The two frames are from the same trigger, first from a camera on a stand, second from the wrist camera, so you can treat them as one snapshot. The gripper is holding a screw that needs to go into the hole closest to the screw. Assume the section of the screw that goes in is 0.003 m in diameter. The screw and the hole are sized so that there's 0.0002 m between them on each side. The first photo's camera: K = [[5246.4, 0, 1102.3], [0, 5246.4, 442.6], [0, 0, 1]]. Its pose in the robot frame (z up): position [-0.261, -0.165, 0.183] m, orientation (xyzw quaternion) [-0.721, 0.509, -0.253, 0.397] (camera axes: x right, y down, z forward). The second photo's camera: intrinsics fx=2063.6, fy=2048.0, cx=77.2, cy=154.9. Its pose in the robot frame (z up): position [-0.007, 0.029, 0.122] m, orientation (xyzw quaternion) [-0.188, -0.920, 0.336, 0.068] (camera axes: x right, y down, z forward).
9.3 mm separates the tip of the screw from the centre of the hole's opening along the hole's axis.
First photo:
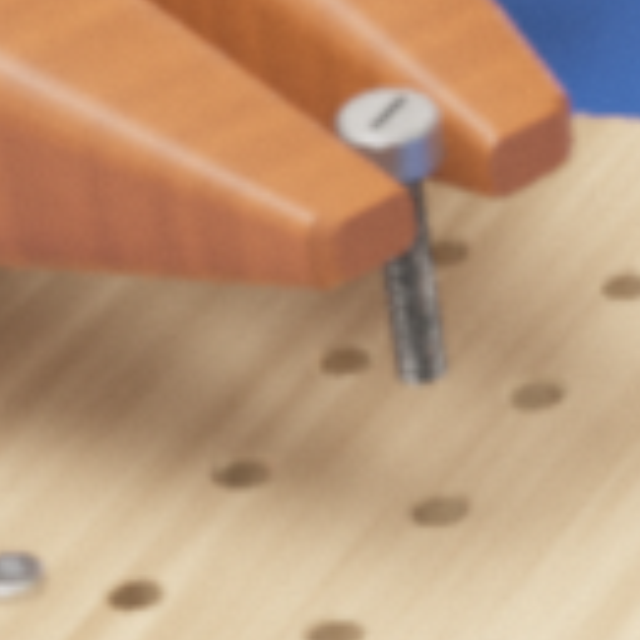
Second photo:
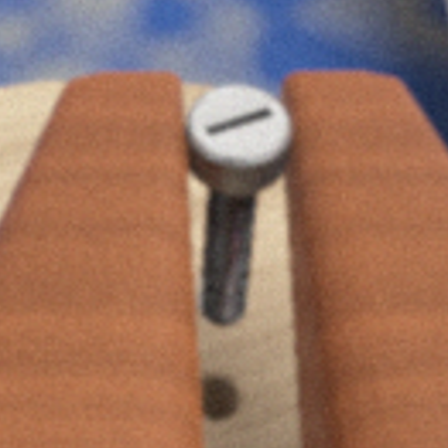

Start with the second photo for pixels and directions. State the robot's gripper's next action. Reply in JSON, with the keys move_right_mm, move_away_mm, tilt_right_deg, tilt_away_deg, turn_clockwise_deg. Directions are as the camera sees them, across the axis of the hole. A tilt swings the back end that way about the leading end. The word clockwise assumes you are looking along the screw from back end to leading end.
{"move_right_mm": 0.0, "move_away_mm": -0.1, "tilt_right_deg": 0, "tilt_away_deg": 0, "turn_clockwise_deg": 0}
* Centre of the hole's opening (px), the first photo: [439, 508]
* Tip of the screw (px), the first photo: [422, 374]
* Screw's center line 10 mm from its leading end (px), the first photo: [402, 224]
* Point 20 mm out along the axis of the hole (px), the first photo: [400, 213]
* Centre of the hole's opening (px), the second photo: [214, 395]
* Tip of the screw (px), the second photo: [222, 307]
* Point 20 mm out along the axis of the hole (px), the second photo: [232, 198]
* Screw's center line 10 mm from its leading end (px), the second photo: [231, 204]
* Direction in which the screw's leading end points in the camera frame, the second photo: [0.00, 0.64, 0.77]
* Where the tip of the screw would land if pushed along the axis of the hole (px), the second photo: [214, 393]
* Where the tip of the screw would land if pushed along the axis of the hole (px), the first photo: [440, 508]
